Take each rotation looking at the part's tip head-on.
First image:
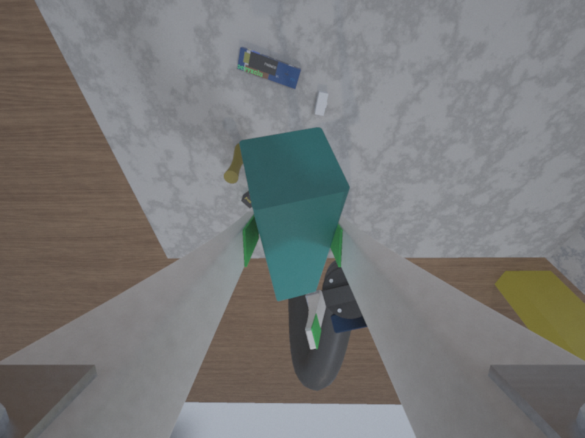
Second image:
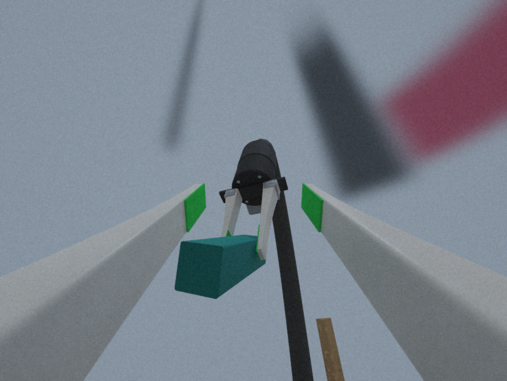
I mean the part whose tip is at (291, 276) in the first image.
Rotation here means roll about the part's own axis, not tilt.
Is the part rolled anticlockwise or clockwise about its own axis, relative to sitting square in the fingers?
clockwise

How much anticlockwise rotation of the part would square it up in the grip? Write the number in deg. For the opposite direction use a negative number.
14

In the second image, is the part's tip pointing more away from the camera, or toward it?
toward

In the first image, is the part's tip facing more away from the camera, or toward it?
away
